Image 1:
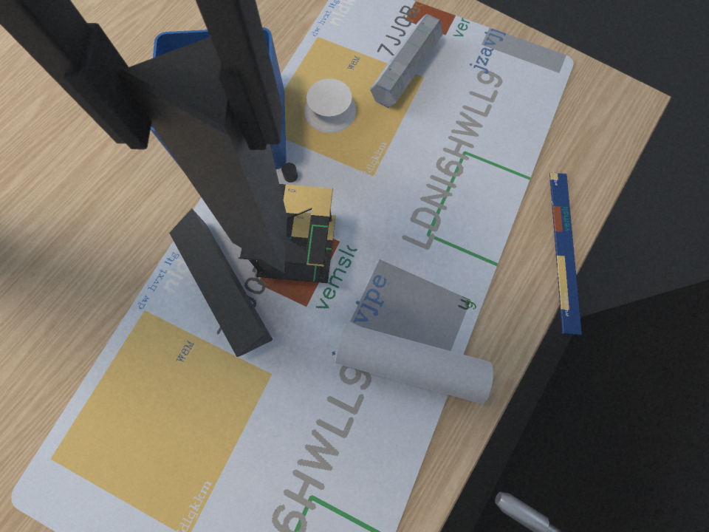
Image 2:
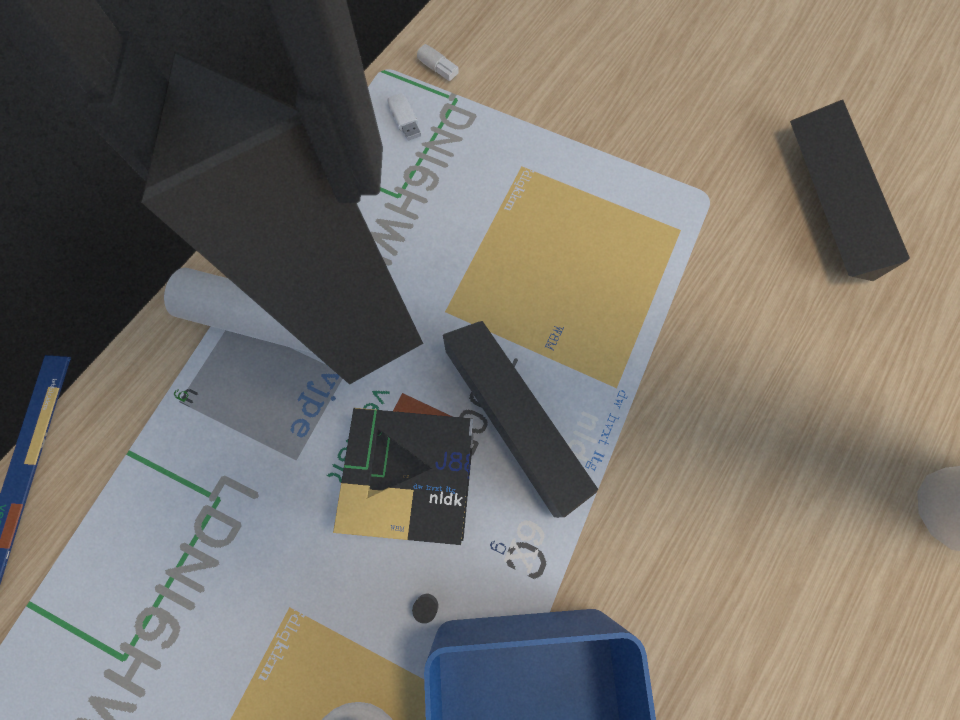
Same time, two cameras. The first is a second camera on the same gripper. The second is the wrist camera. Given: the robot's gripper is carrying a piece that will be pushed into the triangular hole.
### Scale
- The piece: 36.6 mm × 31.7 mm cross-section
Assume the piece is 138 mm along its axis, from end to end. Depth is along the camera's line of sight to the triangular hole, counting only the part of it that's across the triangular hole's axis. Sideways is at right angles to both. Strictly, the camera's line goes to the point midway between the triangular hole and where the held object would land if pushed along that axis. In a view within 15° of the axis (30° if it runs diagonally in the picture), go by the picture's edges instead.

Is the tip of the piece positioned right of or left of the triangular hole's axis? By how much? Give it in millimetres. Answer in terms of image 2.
right, 3.6 mm
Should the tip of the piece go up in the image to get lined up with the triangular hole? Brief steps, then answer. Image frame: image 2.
Tip at (376, 345), triangular hole at (391, 464)
Gap along the axis ≈ 81.3 mm
Pushed straight in, it lands at (401, 388)
Its miss has a component of 75.9 px up in the image
Scale that way ≈ 1.72 px/mm
Offset = 75.9 / 1.72 = 44.1 mm
Answer: no
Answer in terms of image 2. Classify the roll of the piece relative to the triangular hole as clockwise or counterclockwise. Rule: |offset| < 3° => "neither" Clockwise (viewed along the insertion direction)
counterclockwise
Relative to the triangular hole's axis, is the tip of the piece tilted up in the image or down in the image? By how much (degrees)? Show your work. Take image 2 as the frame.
Tip at (376, 345)
50 mm back along its center line: (343, 299)
If it were straight, that would be at (351, 300)
The difference has a component of 1.2 px up in the image
At about 2.62 px/mm, that's 1.2 / 2.62 = 0.5 mm
Its tail end leans asin(0.5 / 50) = 1° that way, so its tip points down in the image
Answer: down, 1°
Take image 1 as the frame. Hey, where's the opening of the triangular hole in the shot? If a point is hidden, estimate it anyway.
(295, 227)
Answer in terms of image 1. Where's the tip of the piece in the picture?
(268, 244)
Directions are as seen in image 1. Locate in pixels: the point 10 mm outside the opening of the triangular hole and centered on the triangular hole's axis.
(294, 223)
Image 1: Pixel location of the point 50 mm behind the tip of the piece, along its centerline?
(253, 210)
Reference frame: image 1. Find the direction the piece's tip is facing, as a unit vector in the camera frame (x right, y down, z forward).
[-0.07, 0.28, 0.96]
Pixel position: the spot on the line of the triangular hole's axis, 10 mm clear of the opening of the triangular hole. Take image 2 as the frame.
(389, 462)
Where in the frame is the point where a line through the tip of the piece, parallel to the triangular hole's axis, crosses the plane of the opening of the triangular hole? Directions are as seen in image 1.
(288, 278)
